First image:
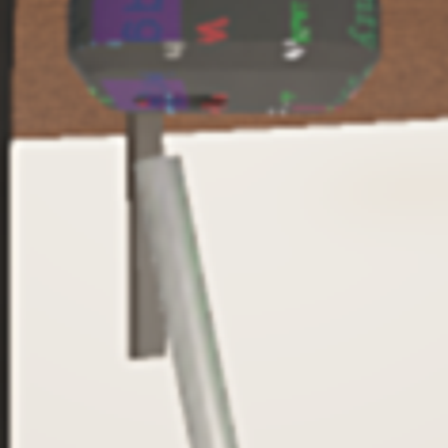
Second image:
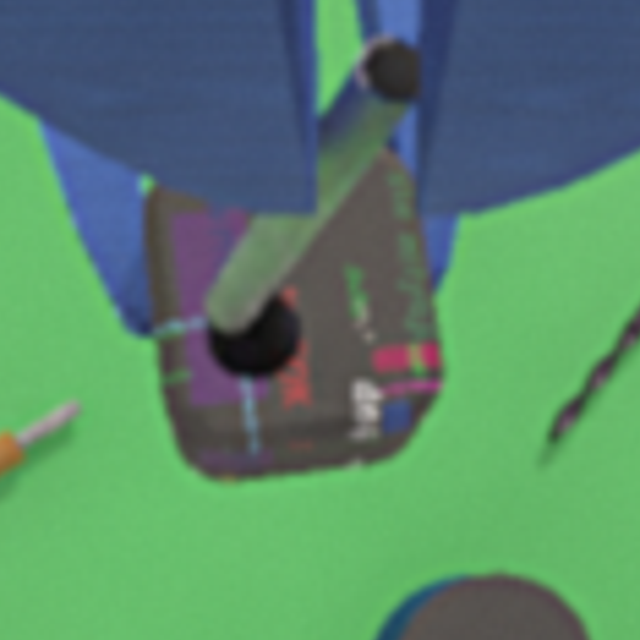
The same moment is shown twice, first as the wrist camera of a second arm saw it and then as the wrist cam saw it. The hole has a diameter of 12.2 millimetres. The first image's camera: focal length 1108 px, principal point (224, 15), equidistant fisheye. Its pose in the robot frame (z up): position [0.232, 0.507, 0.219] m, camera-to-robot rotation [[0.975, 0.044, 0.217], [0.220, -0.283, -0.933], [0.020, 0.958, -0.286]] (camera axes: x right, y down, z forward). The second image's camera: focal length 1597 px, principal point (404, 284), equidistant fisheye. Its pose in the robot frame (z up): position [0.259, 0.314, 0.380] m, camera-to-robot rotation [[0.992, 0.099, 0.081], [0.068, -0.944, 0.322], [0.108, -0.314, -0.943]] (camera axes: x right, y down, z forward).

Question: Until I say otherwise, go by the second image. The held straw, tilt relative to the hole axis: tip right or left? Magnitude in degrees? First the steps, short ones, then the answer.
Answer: Tip at (229, 306)
50 mm back along its center line: (329, 161)
If it were straight, that would be at (224, 171)
The difference has a component of 104.9 px right
At about 11.04 px/mm, that's 104.9 / 11.04 = 9.5 mm
Its tail end leans asin(9.5 / 50) = 11° that way, so its tip points left
=> left, 11 degrees
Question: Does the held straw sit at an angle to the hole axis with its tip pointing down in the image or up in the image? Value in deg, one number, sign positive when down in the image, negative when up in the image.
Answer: 2
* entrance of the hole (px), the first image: (180, 101)
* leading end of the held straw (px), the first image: (157, 159)
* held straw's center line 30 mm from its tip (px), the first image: (203, 395)
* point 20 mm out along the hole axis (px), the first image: (179, 258)
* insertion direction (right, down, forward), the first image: [0.00, -0.97, 0.23]
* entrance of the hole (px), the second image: (253, 333)
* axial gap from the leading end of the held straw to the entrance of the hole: 7.7 mm
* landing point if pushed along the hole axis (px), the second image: (230, 321)
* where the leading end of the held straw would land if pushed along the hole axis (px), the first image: (158, 99)
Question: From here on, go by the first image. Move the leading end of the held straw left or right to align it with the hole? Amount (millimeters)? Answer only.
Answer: right, 2.8 mm
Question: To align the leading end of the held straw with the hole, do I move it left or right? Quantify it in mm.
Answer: right, 2.8 mm
